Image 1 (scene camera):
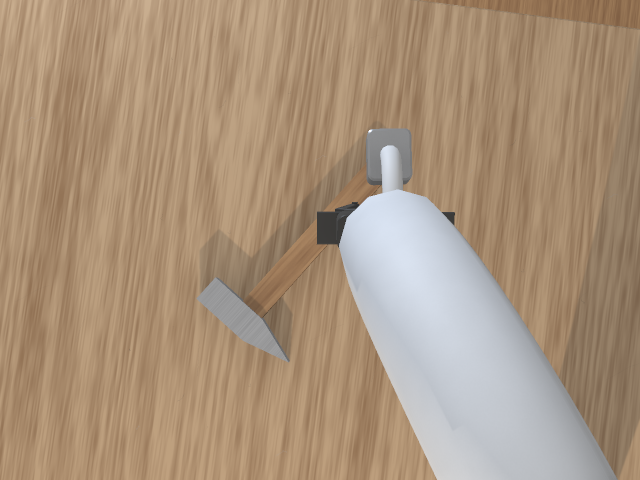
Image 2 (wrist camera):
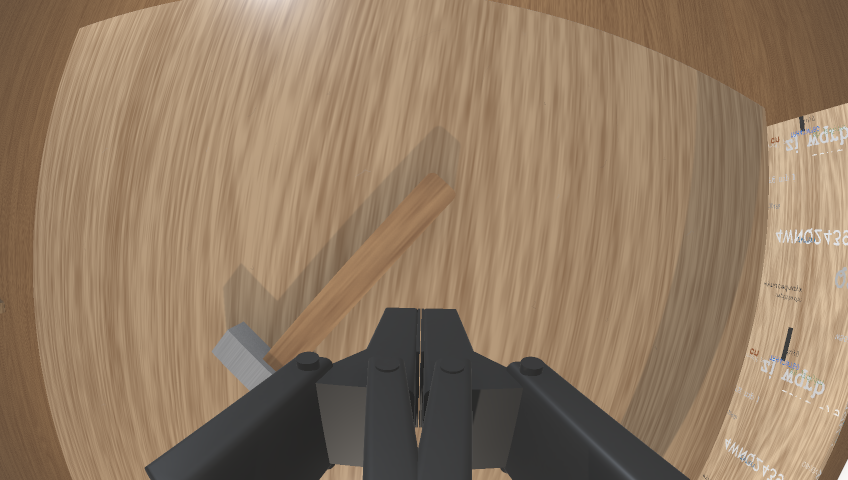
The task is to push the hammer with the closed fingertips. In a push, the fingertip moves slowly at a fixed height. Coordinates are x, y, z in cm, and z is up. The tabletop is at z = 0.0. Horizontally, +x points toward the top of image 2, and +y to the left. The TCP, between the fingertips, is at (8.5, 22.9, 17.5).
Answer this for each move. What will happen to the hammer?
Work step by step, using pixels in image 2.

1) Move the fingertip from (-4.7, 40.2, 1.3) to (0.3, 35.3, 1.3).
Center of mass: (272, 365)
Path: (230, 414) to (270, 370)
Looking along the push, its line passes 0.1 cm right of the center of mass.
That leaves almost no lever to turn it.
Answer: It slides along with almost no turn.
